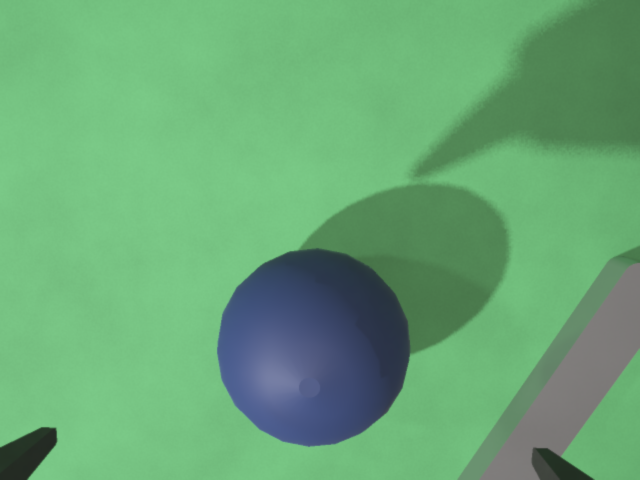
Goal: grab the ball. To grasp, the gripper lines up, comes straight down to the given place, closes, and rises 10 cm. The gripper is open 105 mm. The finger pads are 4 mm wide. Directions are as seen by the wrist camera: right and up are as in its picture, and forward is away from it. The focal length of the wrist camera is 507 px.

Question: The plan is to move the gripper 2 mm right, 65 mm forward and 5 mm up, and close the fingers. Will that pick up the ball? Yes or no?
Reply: Yes

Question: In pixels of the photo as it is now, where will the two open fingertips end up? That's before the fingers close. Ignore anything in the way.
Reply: (159, 348) and (460, 360)

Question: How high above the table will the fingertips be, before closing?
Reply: 37 mm

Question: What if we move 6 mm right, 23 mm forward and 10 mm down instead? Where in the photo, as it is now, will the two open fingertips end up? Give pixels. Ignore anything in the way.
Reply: (125, 437) and (518, 454)

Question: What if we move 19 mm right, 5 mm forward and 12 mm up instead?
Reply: (147, 376) and (605, 394)
